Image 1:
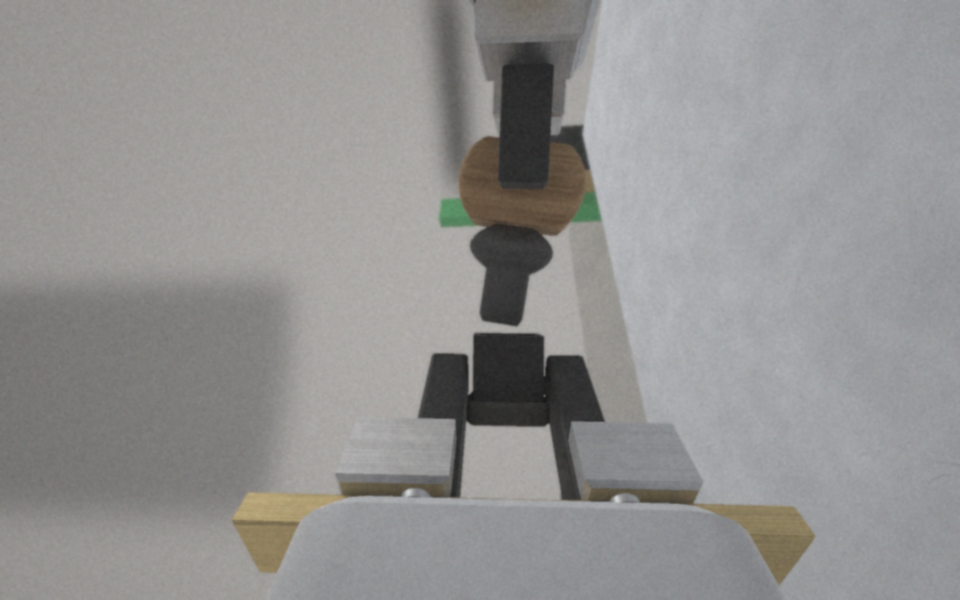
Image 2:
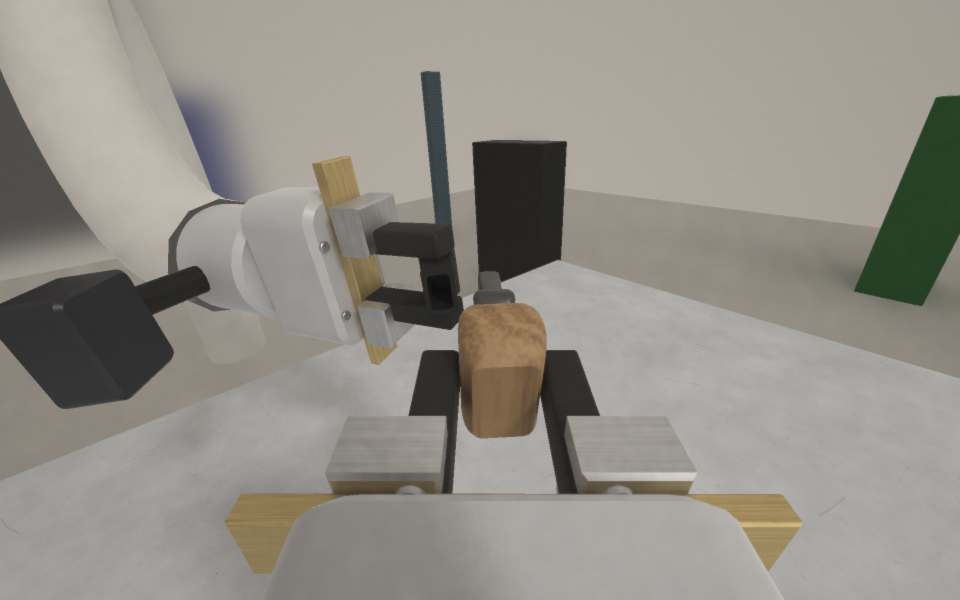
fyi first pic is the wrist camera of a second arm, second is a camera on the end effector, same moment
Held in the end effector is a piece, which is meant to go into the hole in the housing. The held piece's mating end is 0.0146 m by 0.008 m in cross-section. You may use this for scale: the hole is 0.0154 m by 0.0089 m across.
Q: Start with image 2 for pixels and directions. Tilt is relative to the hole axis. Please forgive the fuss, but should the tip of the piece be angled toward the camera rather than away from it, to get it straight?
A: No

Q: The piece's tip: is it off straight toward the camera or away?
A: Toward, by 8°.

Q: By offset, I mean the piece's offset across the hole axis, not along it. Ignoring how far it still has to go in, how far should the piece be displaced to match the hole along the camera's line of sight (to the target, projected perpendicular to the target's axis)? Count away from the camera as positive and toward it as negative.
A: +1.4 mm

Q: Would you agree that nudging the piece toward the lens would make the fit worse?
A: Yes

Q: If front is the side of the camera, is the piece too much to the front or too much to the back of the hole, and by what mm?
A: Too much to the front, 1.4 mm.

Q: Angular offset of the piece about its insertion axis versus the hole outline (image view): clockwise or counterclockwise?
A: clockwise

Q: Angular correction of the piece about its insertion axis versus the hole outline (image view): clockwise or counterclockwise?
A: counterclockwise

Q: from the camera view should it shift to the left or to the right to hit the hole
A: to the left

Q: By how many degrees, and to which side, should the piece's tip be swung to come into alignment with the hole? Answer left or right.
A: 3 degrees, left

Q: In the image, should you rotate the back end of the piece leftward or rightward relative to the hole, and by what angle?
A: Rightward, 3°
